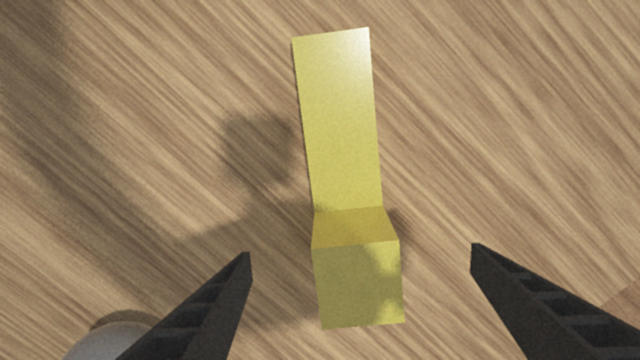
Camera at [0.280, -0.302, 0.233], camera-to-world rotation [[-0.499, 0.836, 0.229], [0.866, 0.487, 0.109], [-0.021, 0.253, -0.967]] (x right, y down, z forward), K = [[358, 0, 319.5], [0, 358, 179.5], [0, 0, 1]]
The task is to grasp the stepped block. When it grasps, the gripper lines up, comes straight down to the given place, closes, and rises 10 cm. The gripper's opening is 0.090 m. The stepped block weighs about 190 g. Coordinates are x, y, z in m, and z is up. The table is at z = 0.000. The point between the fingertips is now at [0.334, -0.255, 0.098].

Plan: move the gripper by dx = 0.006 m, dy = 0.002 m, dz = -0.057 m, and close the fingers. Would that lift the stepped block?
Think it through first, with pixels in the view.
Open fingertips: [270, 227] and [428, 221]
Their height above the table: 0.042 m
Way in: clear.
The fingers overlap it by 0.026 m from their tips.
Width at the pads: 0.044 m
Once gripped, the pads press on it head-on.
Weight: about 190 g
Center of mass: [349, 214], 0.002 m horizontally from the middle of where it's gripped
The pads can hold that.
Answer: Yes
